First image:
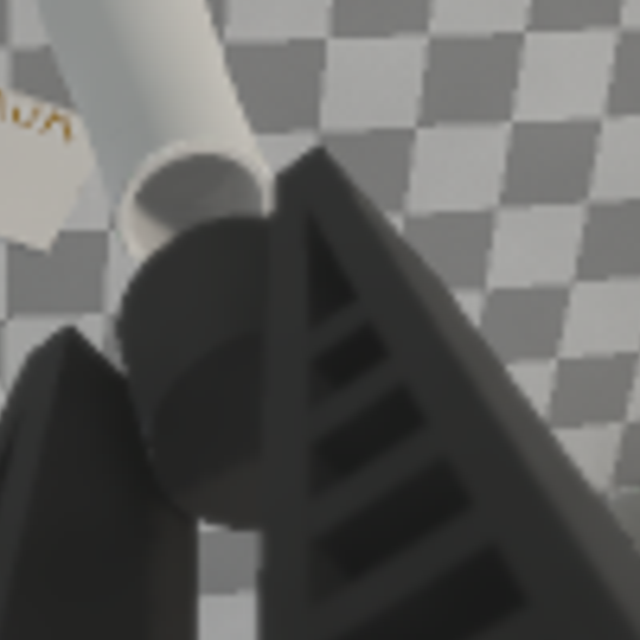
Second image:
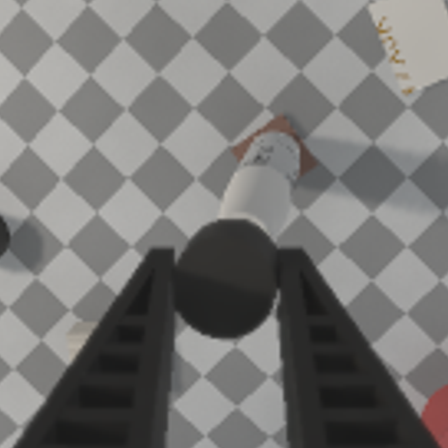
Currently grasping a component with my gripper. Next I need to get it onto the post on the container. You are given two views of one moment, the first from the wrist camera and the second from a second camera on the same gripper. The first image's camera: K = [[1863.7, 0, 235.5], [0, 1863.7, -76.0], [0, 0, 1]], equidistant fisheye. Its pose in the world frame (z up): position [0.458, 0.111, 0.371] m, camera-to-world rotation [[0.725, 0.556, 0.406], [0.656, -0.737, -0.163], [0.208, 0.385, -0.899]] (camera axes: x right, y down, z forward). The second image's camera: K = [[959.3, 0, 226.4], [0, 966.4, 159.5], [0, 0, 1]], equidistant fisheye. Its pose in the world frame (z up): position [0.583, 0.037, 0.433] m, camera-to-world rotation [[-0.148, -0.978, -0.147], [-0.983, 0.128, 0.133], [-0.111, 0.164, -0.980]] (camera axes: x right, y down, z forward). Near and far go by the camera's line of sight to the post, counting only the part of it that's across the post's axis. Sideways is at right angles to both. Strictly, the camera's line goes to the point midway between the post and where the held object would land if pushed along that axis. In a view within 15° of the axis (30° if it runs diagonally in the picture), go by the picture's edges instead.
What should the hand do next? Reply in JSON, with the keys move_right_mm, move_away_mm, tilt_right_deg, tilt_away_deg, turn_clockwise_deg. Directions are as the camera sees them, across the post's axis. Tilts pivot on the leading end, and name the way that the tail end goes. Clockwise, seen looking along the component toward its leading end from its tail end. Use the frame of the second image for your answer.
{"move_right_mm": 0.1, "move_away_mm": -0.1, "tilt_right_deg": 0, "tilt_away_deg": 0, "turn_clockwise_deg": 0}
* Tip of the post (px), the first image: [197, 212]
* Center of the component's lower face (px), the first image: [236, 315]
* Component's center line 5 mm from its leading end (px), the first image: [250, 351]
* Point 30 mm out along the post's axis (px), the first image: [274, 420]
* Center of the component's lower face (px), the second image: [231, 266]
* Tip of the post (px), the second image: [240, 245]
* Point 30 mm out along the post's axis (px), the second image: [224, 286]
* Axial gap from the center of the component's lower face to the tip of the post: 1.6 cm
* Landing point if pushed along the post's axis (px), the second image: [239, 245]
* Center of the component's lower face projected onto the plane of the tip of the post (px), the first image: [197, 211]

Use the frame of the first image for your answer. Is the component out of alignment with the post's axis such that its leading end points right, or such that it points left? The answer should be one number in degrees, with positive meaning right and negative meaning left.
0
